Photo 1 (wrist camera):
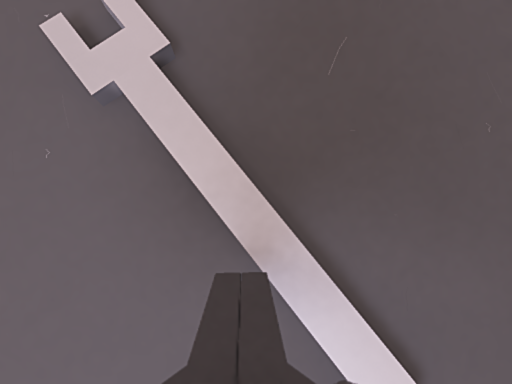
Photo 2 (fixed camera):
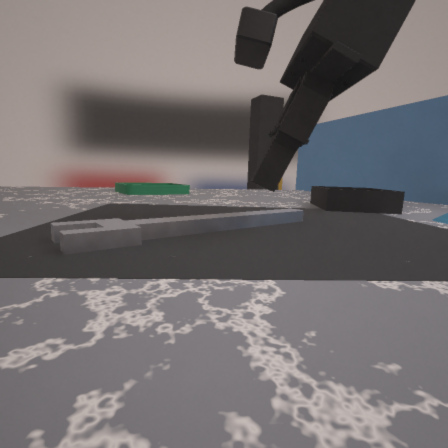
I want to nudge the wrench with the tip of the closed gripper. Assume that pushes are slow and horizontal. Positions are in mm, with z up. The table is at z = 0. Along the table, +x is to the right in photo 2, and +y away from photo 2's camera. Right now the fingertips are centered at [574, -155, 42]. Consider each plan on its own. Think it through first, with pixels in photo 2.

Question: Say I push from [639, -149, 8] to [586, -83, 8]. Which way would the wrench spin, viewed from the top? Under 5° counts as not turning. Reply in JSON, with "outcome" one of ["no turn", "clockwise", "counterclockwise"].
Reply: Center of mass: [201, 223]
Path: [324, 222] to [262, 212]
Looking along the push, its line passes 107 mm right of the center of mass.
Pushing on the right turns it counterclockwise.
Answer: {"outcome": "counterclockwise"}

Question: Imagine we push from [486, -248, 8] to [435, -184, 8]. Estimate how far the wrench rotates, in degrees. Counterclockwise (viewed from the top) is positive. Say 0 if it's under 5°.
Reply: Center of mass: [201, 223]
Path: [143, 239] to [104, 221]
Looking along the push, its line passes 74 mm left of the center of mass.
Pushing on the left turns it clockwise.
Answer: -28

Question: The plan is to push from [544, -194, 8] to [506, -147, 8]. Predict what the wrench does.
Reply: Center of mass: [201, 223]
Path: [229, 227] to [191, 218]
Looking along the push, its line passes 5 mm right of the center of mass.
Pushing on the right turns it counterclockwise.
Answer: It slides, and turns counterclockwise by about 20° (seen from above).
